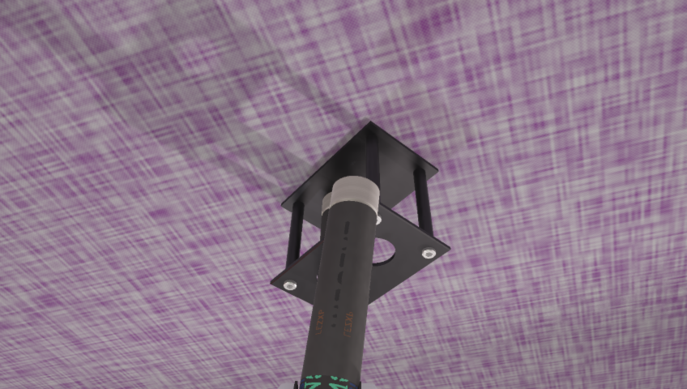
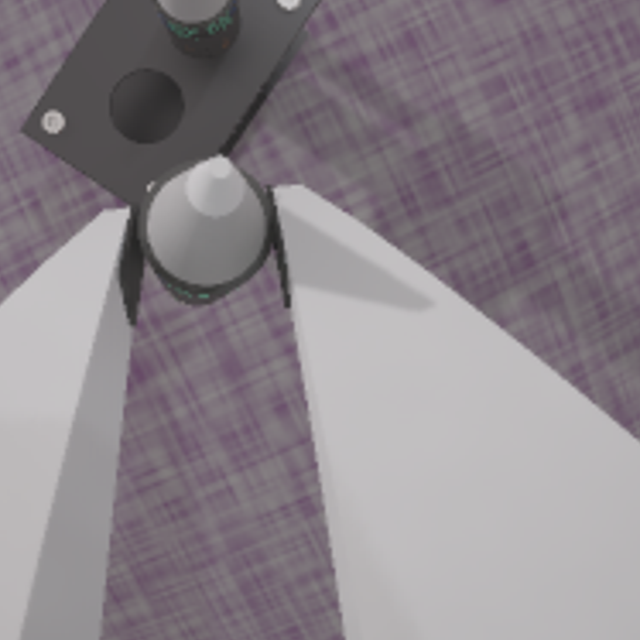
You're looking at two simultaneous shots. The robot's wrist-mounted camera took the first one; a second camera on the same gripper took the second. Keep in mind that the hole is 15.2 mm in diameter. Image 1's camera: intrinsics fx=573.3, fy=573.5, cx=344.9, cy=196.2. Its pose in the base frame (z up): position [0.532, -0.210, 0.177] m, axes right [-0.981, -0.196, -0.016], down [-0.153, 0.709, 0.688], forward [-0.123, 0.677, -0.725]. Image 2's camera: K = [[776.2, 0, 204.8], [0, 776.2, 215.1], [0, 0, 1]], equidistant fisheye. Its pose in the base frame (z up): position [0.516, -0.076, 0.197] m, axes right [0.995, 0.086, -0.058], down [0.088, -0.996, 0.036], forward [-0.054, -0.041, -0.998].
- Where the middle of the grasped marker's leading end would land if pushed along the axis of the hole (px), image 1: (356, 181)
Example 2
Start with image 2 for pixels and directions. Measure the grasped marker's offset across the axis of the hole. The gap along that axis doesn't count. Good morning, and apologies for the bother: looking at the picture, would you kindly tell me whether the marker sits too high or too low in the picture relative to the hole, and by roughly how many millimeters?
Too low, by 32 mm
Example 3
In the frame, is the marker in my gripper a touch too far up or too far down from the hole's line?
down
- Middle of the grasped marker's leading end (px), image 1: (356, 188)
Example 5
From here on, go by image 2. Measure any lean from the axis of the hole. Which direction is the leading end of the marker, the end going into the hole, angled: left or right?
left
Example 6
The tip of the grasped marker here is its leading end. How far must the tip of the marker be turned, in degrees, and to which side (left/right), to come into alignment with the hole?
4.8 degrees, right
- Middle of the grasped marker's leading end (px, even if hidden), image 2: (196, 269)
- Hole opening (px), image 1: (373, 252)
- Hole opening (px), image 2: (146, 106)
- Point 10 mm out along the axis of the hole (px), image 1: (374, 274)
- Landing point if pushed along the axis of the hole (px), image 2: (197, 268)
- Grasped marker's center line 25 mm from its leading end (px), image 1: (347, 258)
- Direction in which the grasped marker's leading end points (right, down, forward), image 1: [0.12, -0.79, 0.60]
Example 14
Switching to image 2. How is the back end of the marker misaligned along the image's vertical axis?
Tilted up
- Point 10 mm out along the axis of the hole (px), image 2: (139, 100)
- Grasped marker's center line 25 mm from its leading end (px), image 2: (198, 259)
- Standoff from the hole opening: 3 mm
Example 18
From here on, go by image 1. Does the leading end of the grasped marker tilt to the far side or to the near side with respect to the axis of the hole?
Near side
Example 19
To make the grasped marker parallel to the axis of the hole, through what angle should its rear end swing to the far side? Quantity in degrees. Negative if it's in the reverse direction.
-9.0
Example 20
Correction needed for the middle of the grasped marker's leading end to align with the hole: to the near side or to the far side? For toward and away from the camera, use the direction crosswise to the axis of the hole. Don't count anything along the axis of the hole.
Far side
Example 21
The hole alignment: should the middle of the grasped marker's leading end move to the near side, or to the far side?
Far side
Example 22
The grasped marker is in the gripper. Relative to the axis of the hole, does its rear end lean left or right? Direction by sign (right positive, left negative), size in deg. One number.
-6.1
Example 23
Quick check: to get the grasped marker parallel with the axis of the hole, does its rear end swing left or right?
Right
